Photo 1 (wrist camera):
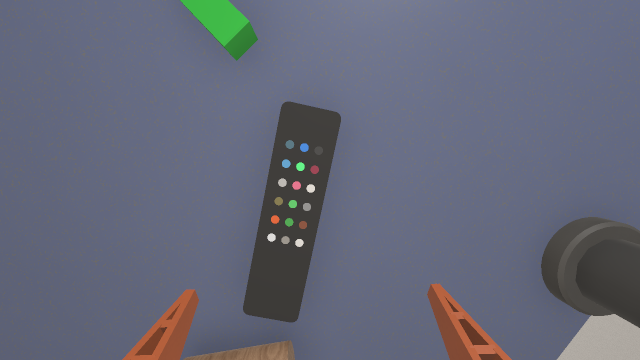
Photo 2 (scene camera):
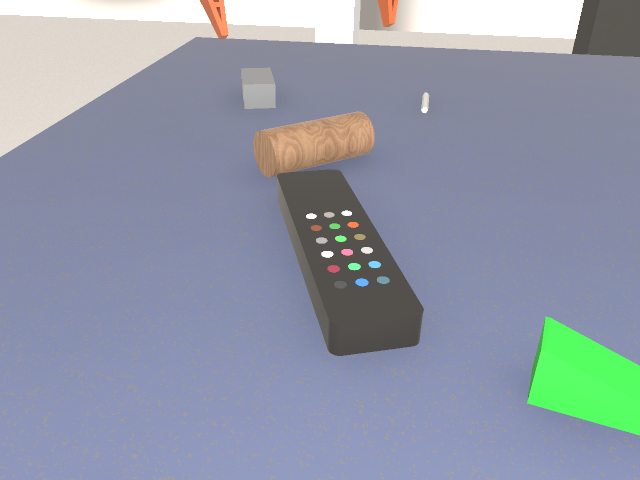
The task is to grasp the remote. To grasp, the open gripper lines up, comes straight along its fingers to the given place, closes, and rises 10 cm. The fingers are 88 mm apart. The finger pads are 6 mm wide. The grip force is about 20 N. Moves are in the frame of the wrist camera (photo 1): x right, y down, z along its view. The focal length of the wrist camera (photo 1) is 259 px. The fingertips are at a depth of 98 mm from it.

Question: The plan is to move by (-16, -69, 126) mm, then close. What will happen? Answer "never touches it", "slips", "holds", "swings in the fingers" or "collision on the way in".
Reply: holds

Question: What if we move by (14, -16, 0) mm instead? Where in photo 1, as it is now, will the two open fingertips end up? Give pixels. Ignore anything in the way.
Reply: (235, 251) and (466, 247)

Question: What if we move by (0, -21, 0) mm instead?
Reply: (197, 238) and (428, 234)

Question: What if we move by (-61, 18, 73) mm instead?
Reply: (157, 272) and (291, 269)

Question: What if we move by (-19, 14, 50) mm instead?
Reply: (205, 280) and (359, 276)

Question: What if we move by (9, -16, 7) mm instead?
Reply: (228, 247) and (443, 243)

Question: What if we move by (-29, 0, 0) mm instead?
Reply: (120, 294) and (354, 289)
